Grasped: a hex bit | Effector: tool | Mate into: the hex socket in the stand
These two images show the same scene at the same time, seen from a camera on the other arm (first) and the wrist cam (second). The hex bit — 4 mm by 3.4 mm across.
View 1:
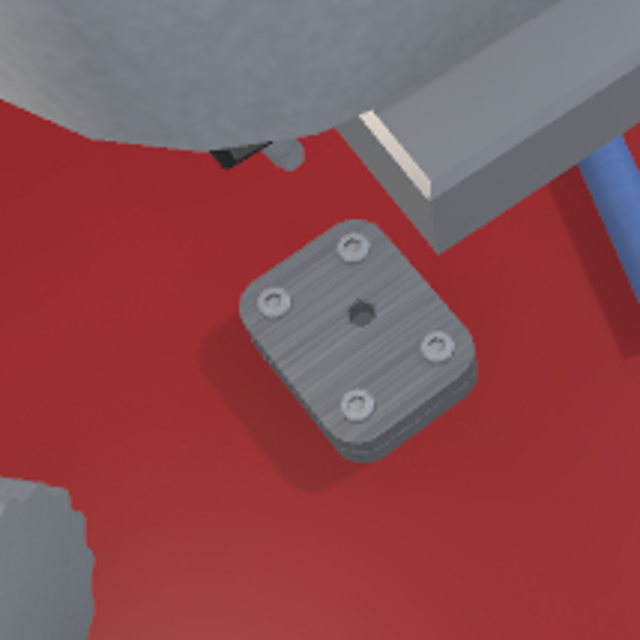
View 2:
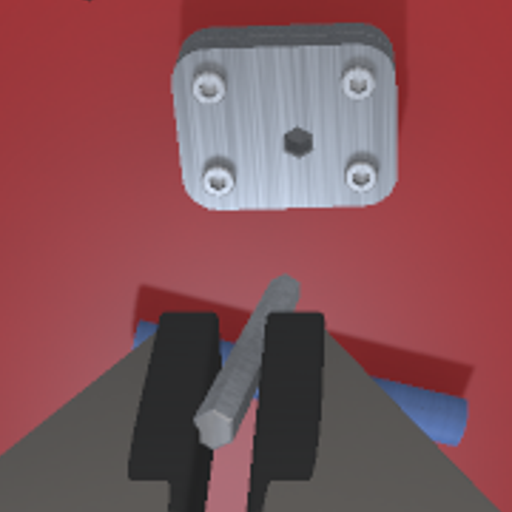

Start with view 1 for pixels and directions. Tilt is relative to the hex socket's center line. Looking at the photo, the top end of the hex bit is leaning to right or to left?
left

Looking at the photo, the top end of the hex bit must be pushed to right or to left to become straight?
right

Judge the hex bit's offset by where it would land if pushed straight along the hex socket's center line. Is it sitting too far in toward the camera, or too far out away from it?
Too far in toward the camera

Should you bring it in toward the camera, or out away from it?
Out away from it

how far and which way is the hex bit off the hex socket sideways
3 mm left

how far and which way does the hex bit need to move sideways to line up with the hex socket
3 mm right

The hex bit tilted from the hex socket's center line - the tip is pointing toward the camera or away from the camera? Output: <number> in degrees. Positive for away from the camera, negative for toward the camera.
10.1
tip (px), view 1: (290, 156)
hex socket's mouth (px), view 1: (360, 312)
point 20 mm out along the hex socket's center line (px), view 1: (341, 250)
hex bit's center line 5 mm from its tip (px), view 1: (276, 142)
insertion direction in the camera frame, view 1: [0.01, 0.38, 0.93]
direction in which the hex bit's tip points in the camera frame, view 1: [0.14, 0.16, 0.98]
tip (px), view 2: (285, 288)
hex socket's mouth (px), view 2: (298, 142)
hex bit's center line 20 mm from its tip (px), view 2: (256, 346)
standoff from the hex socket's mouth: 47 mm
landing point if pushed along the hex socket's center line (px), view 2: (298, 126)
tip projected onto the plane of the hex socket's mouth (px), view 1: (345, 321)
